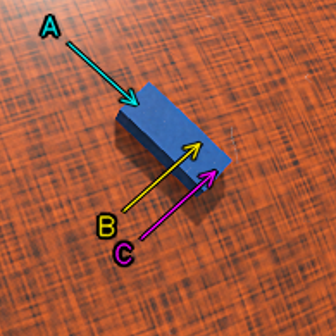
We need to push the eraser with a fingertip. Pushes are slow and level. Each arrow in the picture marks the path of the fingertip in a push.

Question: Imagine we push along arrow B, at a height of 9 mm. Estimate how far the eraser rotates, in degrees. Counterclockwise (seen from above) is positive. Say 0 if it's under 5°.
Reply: 43
